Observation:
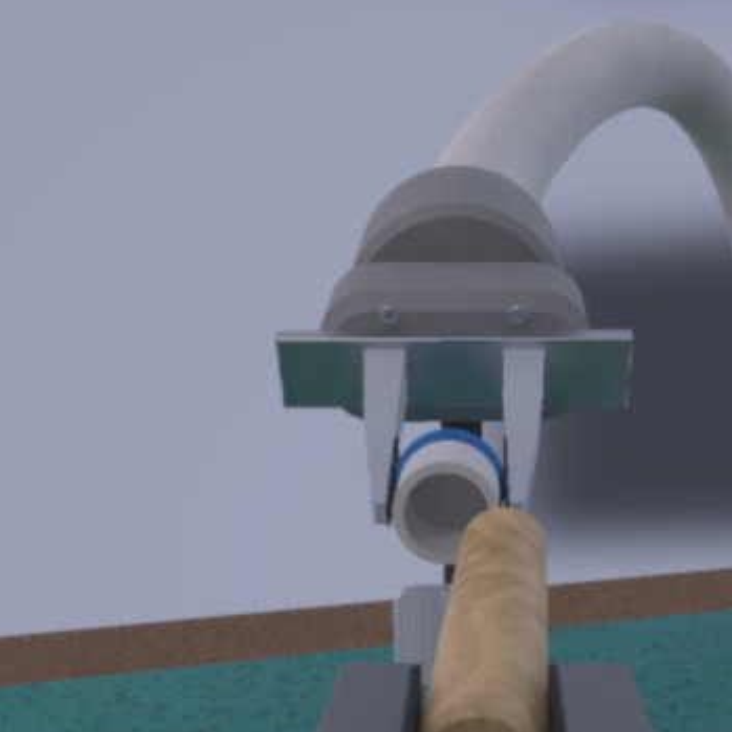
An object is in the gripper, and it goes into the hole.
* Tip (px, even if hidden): [504, 545]
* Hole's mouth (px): [445, 514]
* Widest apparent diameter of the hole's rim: 86 px
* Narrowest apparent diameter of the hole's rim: 81 px
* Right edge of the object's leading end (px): [540, 547]
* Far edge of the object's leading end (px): [502, 578]
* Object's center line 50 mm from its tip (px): [492, 658]
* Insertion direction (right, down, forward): [0.00, -0.39, 0.92]
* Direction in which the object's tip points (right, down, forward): [0.05, -0.39, 0.92]
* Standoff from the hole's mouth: 5.6 mm
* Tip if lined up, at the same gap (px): [444, 523]
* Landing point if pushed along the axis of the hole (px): [503, 536]
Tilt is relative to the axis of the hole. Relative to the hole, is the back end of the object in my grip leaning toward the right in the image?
No
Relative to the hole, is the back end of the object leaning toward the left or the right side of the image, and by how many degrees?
Toward the left side, 3 degrees
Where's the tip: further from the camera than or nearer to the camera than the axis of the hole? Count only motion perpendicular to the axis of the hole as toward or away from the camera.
Further
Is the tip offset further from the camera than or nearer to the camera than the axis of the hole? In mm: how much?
Further, 4.3 mm
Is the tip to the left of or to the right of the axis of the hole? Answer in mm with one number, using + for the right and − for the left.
11.8
